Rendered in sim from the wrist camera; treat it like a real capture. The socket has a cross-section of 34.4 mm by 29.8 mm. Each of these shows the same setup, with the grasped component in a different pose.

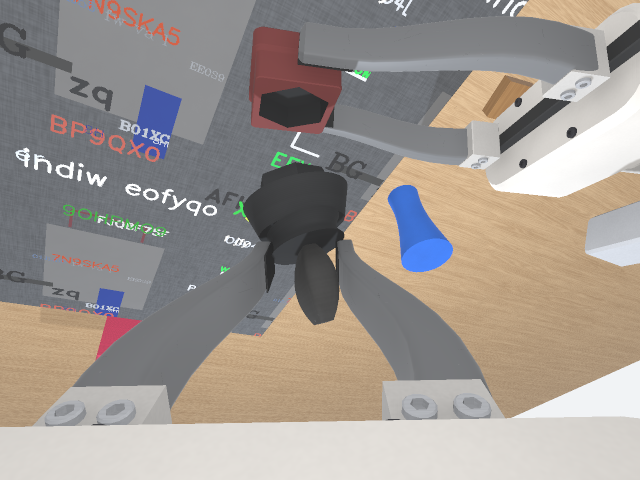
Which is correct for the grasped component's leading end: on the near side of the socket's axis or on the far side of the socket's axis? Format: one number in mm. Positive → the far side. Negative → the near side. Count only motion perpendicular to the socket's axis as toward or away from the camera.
5.3
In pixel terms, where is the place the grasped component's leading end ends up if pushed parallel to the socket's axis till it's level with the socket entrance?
(291, 115)

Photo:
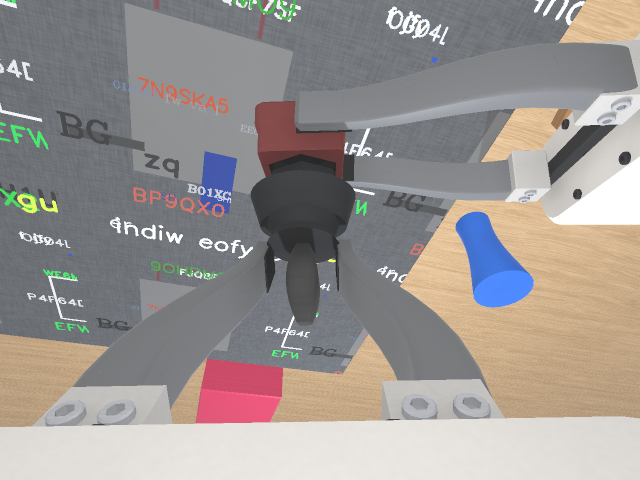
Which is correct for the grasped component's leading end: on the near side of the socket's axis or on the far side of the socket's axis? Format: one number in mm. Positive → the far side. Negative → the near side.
0.0
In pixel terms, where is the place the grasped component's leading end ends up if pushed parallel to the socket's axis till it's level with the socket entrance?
(303, 172)

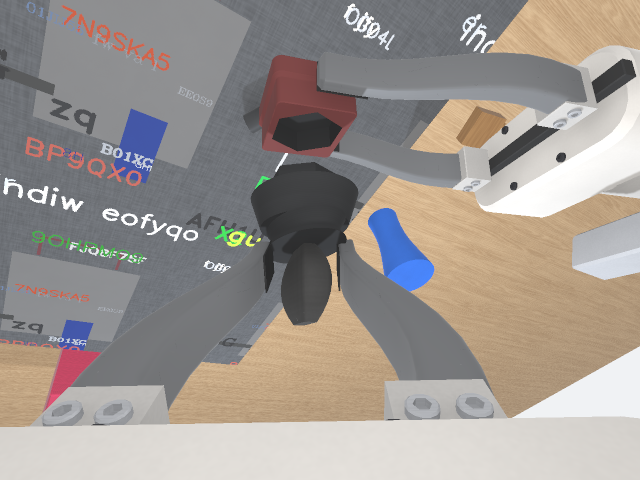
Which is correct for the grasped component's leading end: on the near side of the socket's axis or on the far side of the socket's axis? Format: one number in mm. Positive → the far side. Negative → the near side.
1.6
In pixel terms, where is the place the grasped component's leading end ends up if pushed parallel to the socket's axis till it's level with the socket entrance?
(302, 135)
